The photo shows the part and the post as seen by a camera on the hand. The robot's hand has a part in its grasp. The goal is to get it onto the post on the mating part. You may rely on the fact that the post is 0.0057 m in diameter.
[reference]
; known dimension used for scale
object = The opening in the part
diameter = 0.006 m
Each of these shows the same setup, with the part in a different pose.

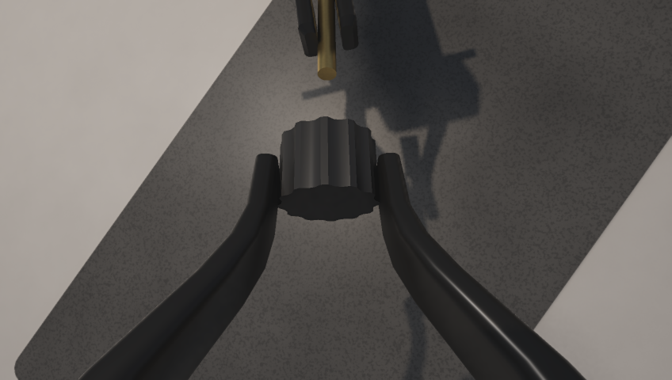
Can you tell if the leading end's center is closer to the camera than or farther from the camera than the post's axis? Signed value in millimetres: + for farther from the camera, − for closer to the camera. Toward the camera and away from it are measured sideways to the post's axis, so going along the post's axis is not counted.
0.0

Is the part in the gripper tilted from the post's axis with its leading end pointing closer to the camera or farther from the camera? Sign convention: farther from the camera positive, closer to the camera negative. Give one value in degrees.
0

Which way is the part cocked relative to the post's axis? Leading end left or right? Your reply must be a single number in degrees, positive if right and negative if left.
0

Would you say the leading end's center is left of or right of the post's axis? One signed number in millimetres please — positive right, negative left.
0.0

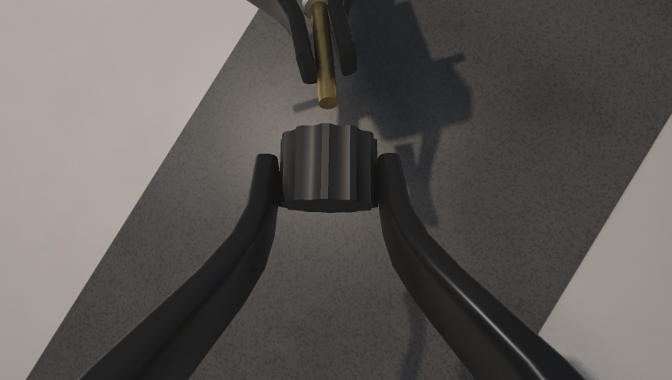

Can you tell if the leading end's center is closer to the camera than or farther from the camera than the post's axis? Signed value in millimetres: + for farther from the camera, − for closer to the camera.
-2.9

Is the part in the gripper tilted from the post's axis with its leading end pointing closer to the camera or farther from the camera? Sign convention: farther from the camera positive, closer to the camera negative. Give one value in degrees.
-12

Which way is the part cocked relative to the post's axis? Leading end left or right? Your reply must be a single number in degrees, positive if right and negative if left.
6

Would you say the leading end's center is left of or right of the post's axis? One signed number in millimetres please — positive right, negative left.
-0.9

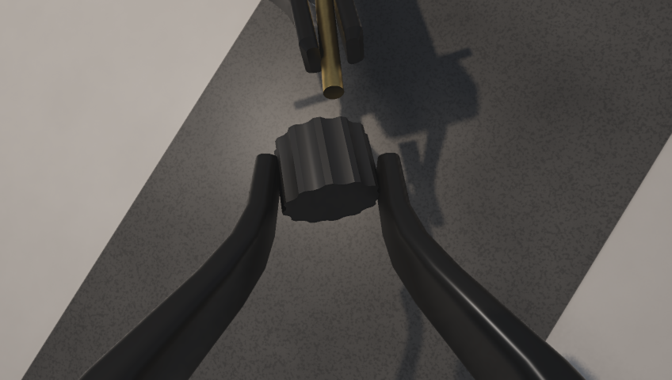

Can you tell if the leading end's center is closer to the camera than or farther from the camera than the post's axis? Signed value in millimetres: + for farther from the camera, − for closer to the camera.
6.0

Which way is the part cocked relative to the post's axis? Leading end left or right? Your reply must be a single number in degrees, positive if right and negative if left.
-5

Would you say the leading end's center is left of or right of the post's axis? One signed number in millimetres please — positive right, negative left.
-4.6

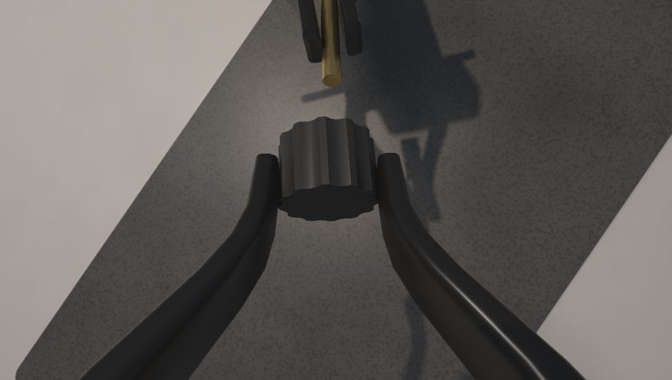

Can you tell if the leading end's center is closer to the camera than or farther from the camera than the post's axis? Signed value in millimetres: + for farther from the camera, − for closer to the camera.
-0.1

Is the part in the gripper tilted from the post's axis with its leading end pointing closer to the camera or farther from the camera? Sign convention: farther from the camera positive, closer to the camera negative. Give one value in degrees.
0

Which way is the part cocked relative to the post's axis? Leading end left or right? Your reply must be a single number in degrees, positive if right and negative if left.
-1

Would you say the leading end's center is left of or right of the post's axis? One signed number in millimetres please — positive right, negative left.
-2.4

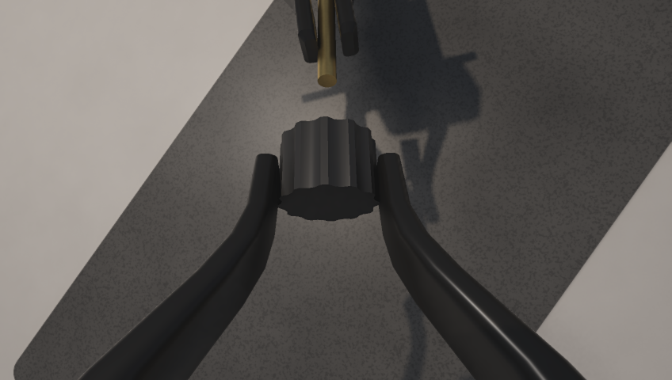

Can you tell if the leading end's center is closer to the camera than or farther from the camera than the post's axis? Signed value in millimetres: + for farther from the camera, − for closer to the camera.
0.0

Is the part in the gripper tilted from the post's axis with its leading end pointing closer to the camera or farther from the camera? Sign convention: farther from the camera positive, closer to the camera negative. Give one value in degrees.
0

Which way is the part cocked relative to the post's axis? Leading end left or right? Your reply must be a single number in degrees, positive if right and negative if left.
0

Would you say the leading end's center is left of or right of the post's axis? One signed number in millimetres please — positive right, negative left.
0.0
